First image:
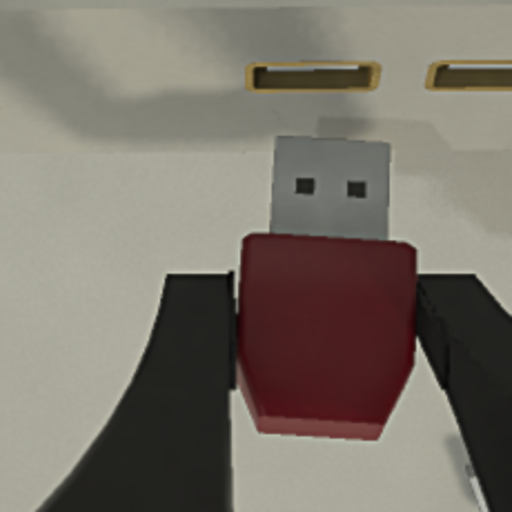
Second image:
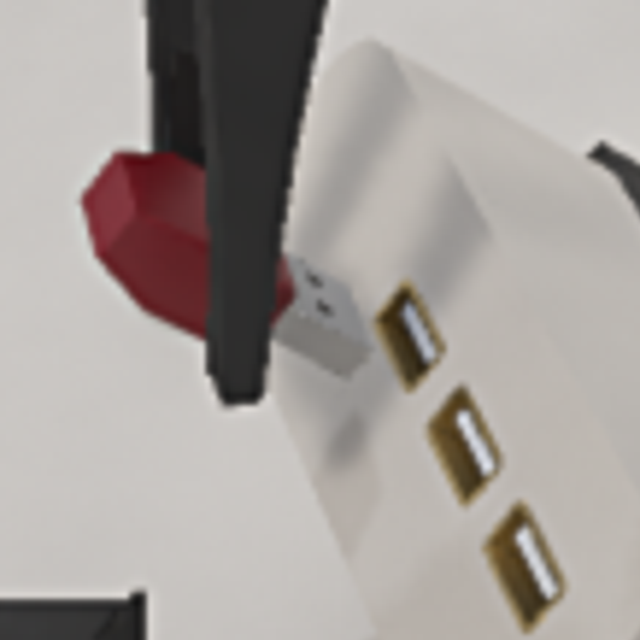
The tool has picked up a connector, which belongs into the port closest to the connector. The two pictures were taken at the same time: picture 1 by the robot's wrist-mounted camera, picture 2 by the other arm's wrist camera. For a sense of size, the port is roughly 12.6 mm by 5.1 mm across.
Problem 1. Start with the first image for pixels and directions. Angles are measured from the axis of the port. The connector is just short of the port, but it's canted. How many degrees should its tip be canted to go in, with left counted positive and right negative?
+4°
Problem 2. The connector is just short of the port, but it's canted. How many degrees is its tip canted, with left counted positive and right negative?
-4°
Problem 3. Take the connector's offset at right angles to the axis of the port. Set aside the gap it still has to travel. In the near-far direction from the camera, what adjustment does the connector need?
Move it nearer the camera.
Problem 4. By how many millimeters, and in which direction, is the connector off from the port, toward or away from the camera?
2.0 mm away from the camera
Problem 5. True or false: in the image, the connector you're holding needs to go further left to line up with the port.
True
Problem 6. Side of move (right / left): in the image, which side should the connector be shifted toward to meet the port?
Left
